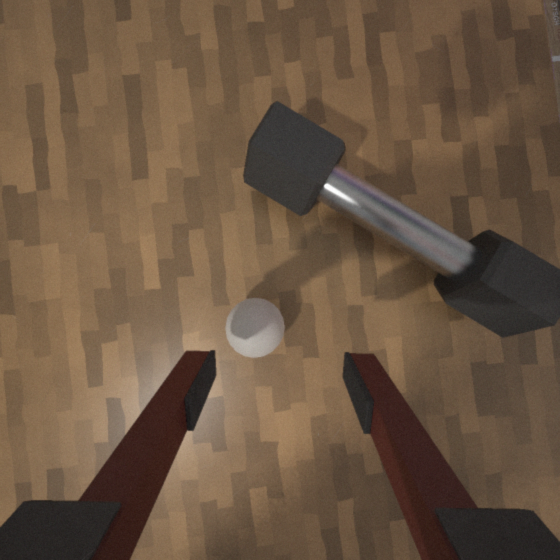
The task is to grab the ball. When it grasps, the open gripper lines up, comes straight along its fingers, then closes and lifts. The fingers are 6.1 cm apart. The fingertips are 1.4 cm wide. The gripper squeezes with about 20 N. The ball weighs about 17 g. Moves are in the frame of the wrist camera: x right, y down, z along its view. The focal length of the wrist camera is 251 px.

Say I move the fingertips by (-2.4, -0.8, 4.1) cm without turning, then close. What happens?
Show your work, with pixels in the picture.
Open fingertips: (195, 328) and (290, 330)
Their height above the table: 1.9 cm
Way in: clear.
The fingers overlap it by 1.8 cm from their tips.
Width at the pads: 3.7 cm
Once gripped, the pads press on it about 10° from head-on.
Weight: about 17 g
Center of mass: (255, 327)
The pads can hold that.
Answer: It's held firmly, and lifts cleanly.

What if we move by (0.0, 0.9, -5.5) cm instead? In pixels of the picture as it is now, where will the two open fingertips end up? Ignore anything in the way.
(163, 464) and (395, 468)

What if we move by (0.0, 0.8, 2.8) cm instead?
(228, 360) and (331, 362)

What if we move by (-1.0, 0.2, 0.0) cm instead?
(195, 365) and (321, 367)

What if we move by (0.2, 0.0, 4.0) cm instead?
(235, 342) and (330, 343)
